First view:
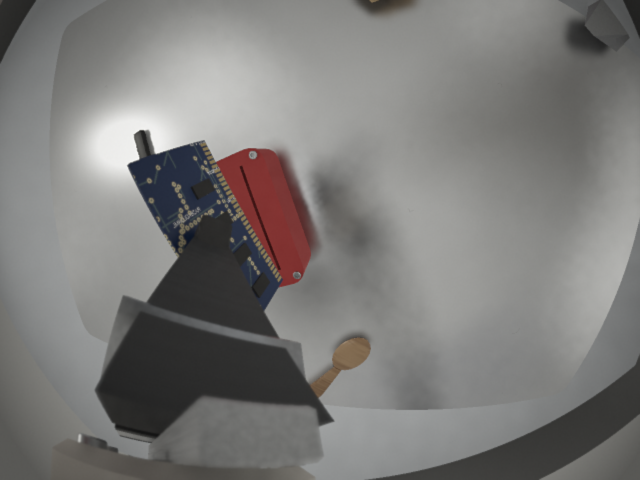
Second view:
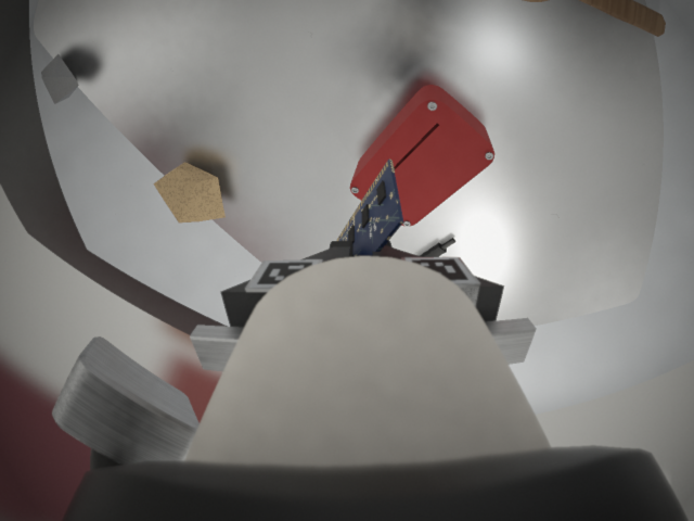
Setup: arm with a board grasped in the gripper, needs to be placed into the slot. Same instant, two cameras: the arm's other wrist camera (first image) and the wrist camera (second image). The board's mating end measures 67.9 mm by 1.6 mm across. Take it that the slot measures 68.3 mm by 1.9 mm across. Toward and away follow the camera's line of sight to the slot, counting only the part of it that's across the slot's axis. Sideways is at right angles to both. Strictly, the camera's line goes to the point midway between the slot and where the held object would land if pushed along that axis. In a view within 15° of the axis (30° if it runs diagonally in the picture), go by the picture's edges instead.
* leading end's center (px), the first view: [242, 213]
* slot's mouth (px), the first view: [259, 219]
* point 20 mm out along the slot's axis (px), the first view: [247, 228]
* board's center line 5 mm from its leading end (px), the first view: [236, 217]
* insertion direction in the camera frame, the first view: [0.09, -0.32, 0.94]
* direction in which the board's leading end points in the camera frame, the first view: [0.21, -0.46, 0.86]
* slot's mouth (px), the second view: [400, 161]
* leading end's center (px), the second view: [355, 212]
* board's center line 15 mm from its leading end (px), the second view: [355, 234]
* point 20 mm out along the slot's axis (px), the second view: [398, 180]
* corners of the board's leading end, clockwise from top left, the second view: [387, 160], [390, 162], [331, 252], [329, 251]
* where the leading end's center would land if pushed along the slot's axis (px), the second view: [371, 159]
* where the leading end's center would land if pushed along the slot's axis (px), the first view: [275, 194]

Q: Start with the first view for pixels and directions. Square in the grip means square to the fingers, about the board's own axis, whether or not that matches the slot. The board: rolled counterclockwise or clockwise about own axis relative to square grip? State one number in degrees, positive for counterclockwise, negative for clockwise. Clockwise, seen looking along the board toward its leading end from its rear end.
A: -27

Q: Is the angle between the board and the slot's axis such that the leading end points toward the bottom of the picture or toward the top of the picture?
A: up

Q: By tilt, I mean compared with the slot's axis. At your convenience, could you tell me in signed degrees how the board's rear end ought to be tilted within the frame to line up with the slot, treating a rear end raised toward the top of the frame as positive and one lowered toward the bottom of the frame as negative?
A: +4°

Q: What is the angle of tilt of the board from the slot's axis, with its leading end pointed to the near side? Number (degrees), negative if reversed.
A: 11

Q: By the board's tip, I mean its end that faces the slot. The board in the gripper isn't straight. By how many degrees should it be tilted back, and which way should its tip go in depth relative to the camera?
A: 11°, tip away from the camera

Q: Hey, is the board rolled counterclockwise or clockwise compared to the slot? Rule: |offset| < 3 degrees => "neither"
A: counterclockwise

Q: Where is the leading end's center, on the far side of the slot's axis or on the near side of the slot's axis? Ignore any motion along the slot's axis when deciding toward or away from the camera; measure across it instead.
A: near side

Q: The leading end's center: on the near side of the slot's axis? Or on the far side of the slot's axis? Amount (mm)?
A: 16.8 mm to the near side

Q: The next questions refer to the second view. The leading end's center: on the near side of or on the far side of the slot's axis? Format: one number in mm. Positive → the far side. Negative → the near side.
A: 3.2

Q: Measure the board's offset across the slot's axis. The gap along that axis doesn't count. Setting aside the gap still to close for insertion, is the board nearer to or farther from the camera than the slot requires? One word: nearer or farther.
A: farther
